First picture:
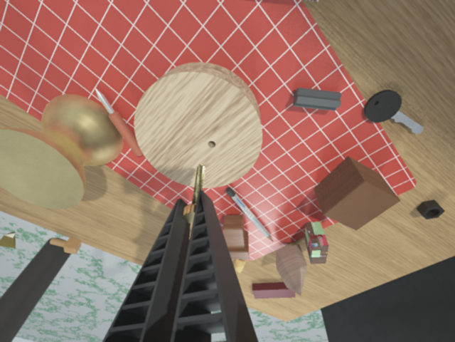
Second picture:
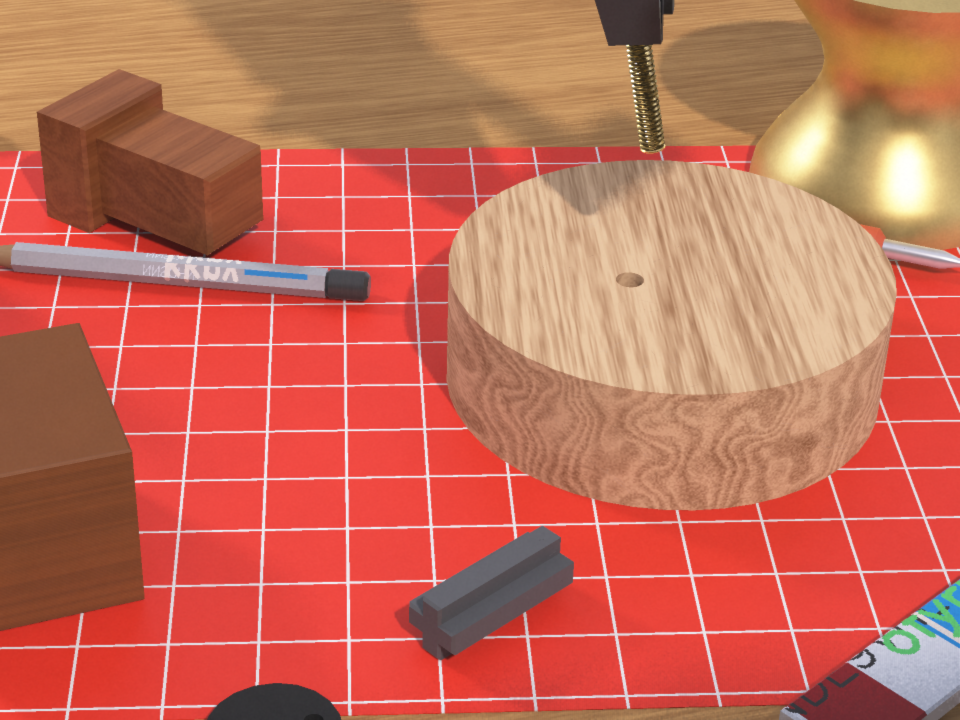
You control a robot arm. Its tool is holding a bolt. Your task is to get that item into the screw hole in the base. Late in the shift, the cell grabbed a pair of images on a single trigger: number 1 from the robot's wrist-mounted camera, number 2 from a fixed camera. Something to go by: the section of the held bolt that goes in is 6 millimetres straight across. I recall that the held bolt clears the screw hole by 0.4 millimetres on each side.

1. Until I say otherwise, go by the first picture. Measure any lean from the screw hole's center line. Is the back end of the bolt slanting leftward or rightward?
It slants rightward.
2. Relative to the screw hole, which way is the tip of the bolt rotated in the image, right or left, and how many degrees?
Left, 6 degrees
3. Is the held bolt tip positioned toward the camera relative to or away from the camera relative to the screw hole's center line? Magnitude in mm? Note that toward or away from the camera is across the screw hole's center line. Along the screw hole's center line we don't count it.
Toward, 0.5 mm
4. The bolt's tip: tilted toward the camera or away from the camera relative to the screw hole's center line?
Toward
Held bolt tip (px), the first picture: (201, 166)
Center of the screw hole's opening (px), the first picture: (211, 144)
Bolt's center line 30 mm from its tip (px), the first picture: (196, 201)
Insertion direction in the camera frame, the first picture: [0.08, -0.60, 0.79]
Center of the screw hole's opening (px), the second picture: (629, 279)
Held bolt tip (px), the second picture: (652, 148)
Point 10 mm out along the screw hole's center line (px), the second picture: (632, 243)
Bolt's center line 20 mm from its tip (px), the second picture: (641, 67)
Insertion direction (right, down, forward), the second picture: [-0.02, 0.83, 0.56]
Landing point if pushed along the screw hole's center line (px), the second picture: (642, 276)
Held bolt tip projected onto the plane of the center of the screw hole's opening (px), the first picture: (207, 142)
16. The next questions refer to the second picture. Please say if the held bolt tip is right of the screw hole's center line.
Yes
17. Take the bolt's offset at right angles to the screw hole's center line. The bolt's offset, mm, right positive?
3.0 mm
